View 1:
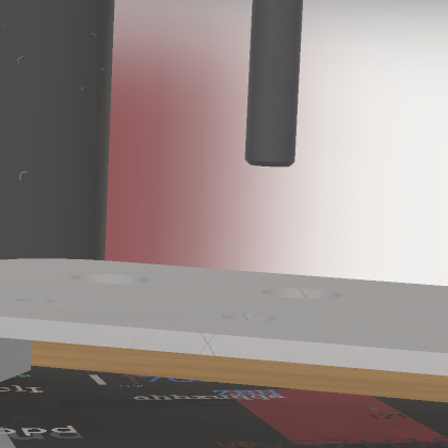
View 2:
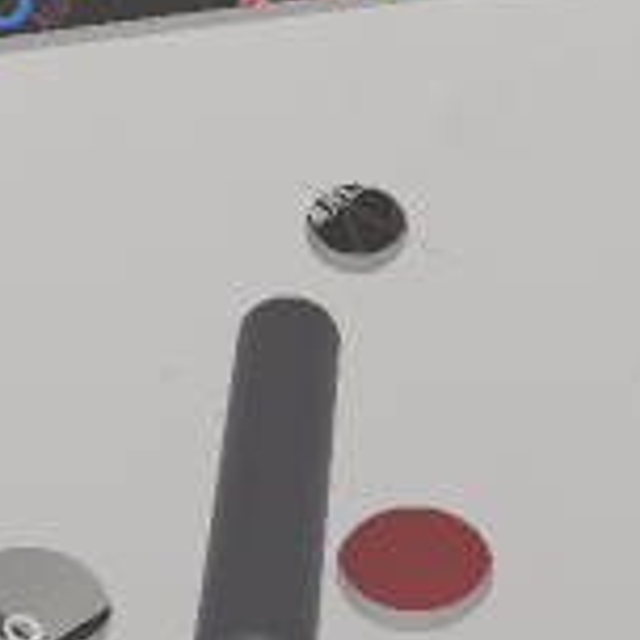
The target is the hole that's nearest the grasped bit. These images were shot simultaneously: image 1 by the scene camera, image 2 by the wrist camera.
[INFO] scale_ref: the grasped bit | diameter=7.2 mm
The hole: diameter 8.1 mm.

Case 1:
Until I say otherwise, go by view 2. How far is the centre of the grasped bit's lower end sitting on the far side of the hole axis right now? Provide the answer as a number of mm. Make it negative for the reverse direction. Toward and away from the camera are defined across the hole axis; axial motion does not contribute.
-4.0

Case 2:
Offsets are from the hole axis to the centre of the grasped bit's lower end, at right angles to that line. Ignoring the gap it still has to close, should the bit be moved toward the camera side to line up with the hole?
No

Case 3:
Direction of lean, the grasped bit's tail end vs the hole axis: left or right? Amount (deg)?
Left, 0.3°

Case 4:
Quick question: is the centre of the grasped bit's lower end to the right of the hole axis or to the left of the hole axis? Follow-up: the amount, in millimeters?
Left, 4.3 mm

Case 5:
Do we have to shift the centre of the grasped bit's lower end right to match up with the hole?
Yes

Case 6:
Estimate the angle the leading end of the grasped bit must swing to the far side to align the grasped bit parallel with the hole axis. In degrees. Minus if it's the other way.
-0.1

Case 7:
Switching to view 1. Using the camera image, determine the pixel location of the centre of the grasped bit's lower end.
(269, 165)

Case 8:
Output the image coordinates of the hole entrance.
(248, 317)

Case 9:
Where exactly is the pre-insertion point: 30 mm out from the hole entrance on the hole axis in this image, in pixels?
(258, 115)

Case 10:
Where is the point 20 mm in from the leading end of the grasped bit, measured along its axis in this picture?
(276, 24)

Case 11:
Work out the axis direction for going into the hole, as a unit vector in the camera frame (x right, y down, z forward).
[-0.05, 0.99, 0.13]

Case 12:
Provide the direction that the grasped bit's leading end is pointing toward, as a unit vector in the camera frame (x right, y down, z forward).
[-0.05, 0.99, 0.13]

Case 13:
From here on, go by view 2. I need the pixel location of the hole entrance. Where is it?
(356, 229)

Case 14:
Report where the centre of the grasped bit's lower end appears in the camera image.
(289, 335)

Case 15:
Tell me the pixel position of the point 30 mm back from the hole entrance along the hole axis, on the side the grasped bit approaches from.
(343, 443)

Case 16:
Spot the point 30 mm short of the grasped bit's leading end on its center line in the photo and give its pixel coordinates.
(260, 596)

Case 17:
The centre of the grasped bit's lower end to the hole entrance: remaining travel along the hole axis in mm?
23.0 mm

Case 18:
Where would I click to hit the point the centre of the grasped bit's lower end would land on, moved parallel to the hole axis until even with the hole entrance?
(305, 180)

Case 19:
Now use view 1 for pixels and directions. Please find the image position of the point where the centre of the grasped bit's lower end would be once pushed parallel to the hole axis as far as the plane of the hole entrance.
(262, 323)
